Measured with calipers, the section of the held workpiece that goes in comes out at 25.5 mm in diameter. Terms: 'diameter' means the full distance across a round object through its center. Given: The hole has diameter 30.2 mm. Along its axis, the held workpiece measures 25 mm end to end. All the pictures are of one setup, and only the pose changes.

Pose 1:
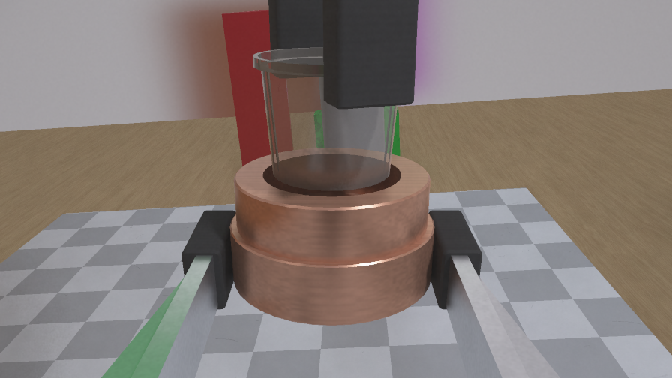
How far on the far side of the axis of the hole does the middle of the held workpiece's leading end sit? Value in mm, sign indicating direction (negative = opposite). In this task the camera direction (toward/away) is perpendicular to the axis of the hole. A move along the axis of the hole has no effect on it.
+0.5
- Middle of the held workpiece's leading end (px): (331, 170)

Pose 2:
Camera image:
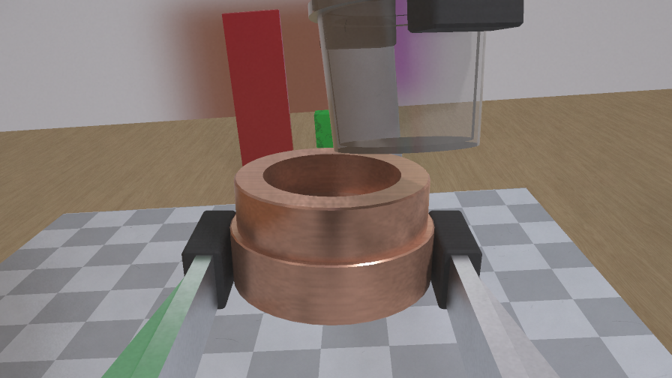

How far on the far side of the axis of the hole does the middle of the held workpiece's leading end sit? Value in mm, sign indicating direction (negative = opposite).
-19.1
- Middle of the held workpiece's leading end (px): (405, 146)

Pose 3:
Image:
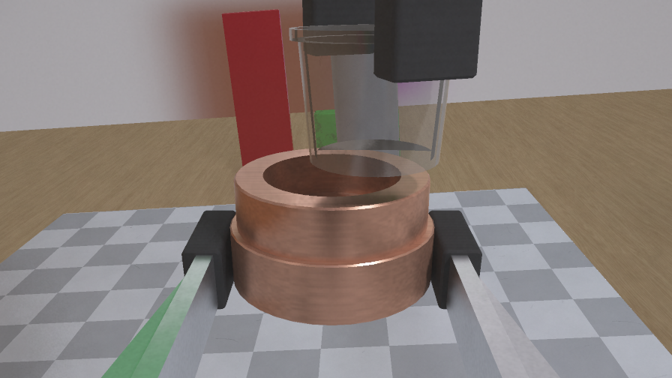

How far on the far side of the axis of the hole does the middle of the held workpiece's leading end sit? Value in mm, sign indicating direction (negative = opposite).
-9.4
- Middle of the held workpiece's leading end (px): (374, 158)

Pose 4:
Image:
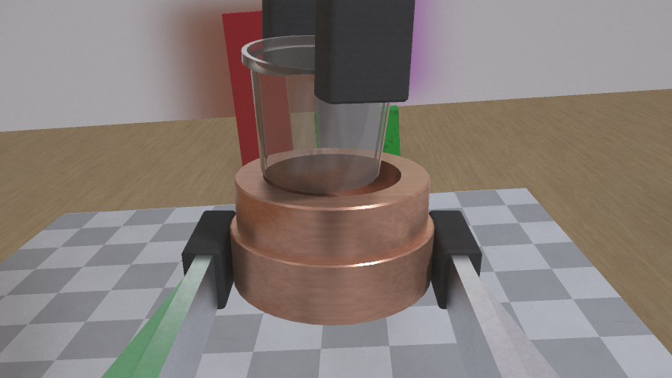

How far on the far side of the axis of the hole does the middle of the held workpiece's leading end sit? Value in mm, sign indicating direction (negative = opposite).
-1.0
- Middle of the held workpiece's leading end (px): (320, 166)

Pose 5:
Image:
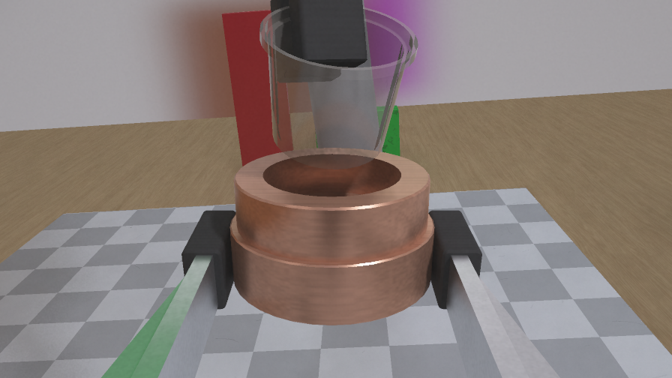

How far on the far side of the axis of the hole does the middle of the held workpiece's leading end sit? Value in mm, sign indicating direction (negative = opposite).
+8.6
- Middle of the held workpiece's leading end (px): (328, 135)

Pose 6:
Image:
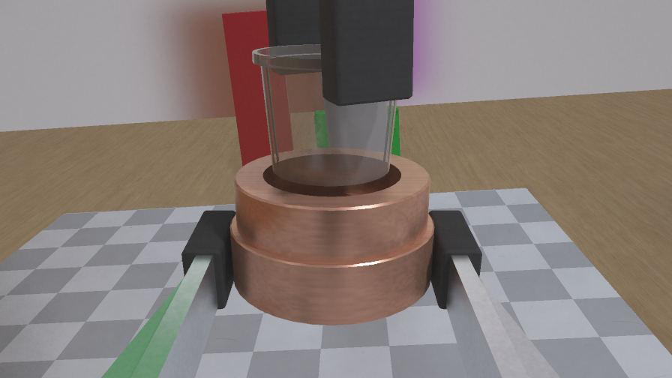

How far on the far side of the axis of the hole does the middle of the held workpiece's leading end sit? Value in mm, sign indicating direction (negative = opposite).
+0.8
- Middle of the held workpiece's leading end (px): (331, 167)

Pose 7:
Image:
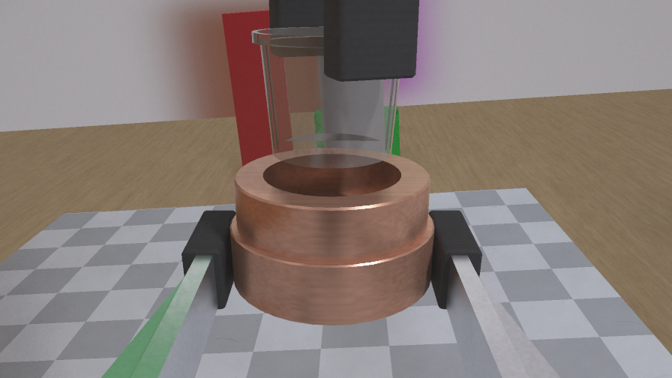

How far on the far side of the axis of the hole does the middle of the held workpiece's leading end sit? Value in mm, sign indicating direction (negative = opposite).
0.0
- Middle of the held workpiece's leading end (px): (332, 150)
